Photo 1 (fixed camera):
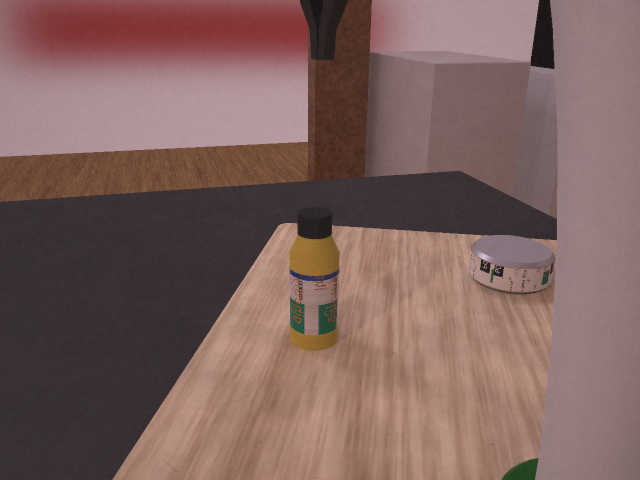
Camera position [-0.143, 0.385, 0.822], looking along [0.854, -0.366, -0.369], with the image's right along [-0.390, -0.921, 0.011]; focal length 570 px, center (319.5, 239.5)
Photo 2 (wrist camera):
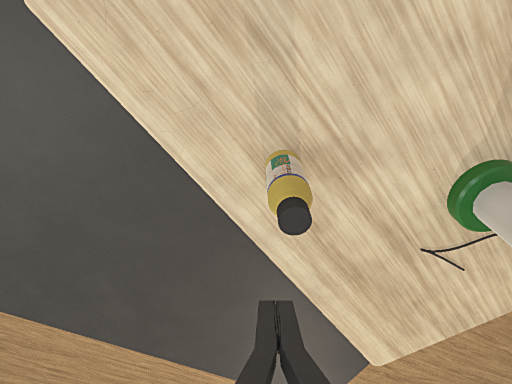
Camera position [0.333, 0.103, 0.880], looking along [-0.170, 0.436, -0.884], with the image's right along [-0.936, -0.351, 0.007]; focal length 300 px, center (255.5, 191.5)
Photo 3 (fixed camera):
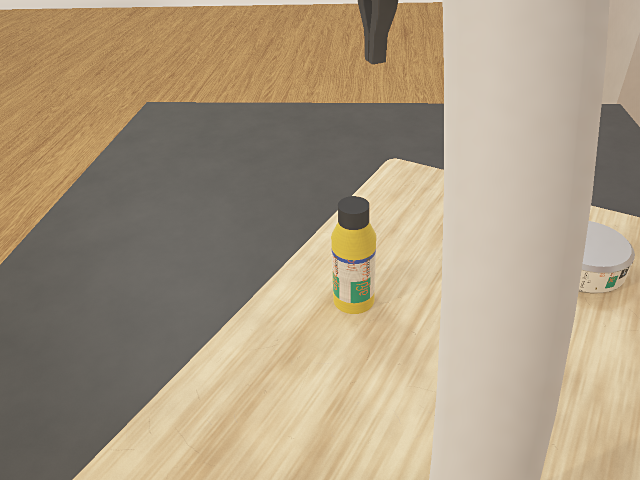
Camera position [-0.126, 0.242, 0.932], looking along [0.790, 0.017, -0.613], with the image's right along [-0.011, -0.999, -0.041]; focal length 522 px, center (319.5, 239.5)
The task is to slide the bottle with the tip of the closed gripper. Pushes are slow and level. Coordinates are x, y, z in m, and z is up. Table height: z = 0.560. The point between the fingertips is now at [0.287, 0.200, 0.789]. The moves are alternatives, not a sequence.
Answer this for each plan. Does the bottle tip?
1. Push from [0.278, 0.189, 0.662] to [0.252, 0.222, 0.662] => Yes
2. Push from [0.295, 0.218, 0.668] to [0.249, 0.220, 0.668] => Yes
